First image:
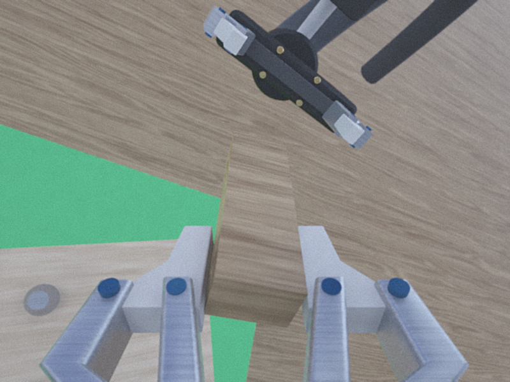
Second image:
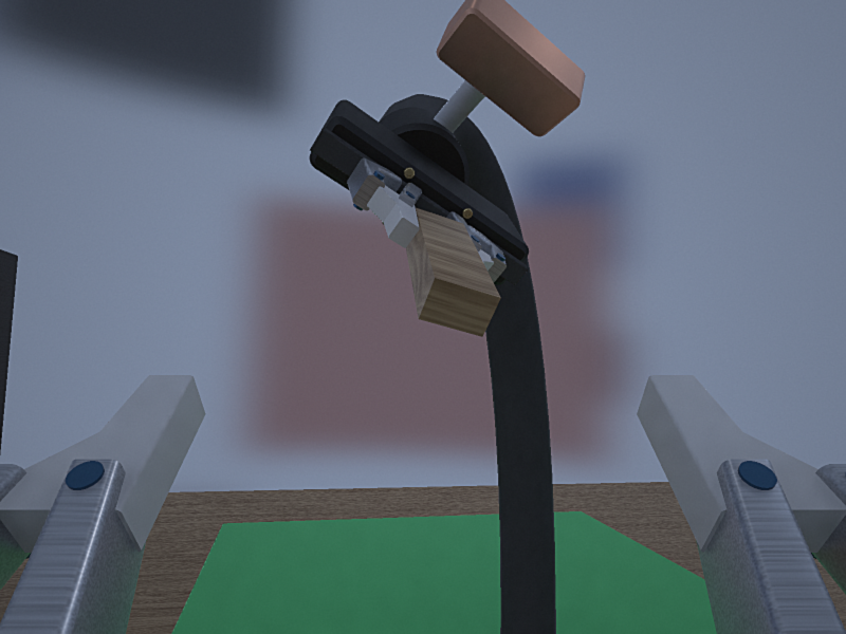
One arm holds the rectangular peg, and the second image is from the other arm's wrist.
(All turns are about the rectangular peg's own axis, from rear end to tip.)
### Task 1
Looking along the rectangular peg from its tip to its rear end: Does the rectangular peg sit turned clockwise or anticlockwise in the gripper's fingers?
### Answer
Anticlockwise
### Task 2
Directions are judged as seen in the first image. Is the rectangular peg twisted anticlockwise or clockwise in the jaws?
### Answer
Clockwise
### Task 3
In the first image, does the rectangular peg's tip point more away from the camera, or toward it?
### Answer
Away
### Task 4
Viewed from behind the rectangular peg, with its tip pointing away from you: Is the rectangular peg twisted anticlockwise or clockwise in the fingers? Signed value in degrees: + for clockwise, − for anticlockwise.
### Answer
+15.5
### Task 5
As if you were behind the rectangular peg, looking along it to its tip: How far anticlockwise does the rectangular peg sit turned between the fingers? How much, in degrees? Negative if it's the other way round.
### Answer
-15.5
